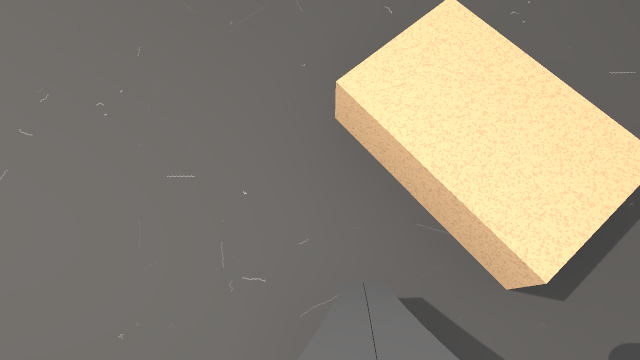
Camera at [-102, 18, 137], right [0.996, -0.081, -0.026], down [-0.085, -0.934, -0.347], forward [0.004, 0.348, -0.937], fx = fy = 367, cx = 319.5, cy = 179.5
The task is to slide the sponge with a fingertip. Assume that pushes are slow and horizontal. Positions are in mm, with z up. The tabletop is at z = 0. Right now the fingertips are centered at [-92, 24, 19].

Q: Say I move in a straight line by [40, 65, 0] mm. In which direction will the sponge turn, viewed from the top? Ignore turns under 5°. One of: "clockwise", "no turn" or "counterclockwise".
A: clockwise

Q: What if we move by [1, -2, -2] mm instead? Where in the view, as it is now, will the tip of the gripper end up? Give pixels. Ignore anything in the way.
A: [366, 297]
